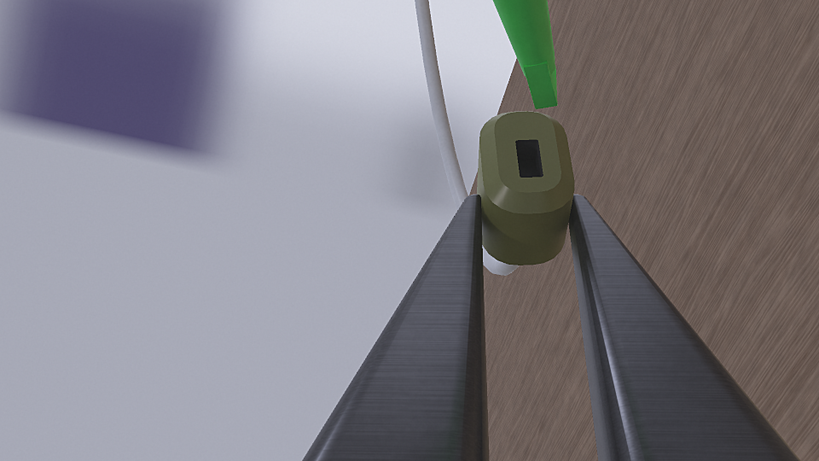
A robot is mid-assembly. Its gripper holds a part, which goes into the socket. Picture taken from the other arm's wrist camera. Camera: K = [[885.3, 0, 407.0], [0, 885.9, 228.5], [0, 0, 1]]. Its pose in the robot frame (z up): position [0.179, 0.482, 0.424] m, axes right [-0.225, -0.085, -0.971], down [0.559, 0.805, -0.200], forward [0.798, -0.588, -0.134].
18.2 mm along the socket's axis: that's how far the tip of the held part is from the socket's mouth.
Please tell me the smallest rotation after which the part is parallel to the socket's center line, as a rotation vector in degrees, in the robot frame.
[0, -16, 1]
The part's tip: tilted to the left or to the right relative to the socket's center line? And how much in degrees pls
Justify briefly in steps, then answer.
Tip at (546, 89)
10 mm back along its center line: (531, 34)
If it were straight, that would be at (553, 31)
The difference has a component of 21.6 px to the left
At about 8.07 px/mm, that's 21.6 / 8.07 = 2.7 mm
Its back end leans asin(2.7 / 10) = 16° that way, so its tip points to the right
Answer: right, 16 degrees
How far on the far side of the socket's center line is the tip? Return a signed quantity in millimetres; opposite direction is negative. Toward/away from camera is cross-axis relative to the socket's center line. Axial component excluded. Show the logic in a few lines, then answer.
Tip at (546, 89), socket at (529, 158)
Gap along the axis ≈ 18.2 mm
Pushed straight in, it lands at (534, 176)
Its miss has a component of 17.6 px nearer to the camera
Scale that way ≈ 5.03 px/mm
Offset = 17.6 / 5.03 = 3.5 mm
Answer: -3.5
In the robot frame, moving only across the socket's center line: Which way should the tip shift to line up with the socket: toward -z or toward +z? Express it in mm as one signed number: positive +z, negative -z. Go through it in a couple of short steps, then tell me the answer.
Move to the right ≈ -1.2 mm, along [-0.26, 0.09, -0.96]
Move further from the camera ≈ 3.5 mm, along [-0.02, -1.00, -0.09]
z: -1.2 × -0.96 + 3.5 × -0.09 = 0.8 mm
Answer: 0.8
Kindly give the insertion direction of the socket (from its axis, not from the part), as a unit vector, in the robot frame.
[0.97, 0.00, -0.26]
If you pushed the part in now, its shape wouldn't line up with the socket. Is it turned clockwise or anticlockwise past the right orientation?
It's turned clockwise past it.
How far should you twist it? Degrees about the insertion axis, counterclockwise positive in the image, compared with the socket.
+5
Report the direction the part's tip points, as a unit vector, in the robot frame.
[0.86, -0.01, -0.51]
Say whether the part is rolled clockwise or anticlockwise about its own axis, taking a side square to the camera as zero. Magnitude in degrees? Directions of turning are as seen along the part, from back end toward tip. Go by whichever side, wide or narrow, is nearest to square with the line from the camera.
clockwise, 9 degrees
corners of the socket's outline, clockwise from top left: (515, 140), (538, 139), (543, 176), (519, 177)
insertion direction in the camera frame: [0.03, 0.59, 0.81]
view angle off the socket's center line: 41 degrees
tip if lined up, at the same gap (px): (539, 70)
